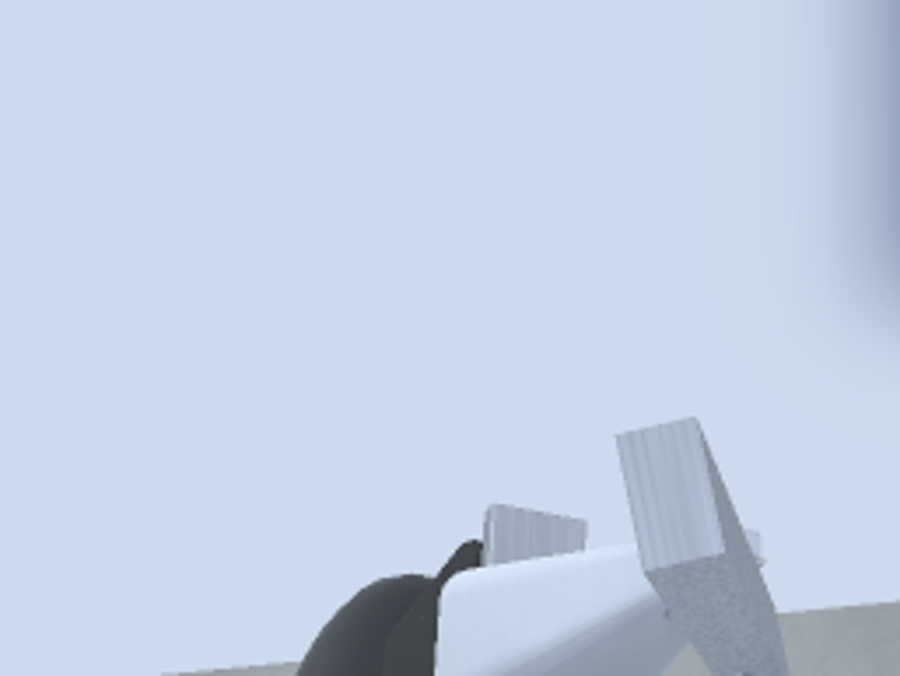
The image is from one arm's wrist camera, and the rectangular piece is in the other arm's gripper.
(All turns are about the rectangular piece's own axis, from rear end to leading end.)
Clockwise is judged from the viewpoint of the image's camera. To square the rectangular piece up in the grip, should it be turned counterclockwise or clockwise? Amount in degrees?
11.5 degrees clockwise
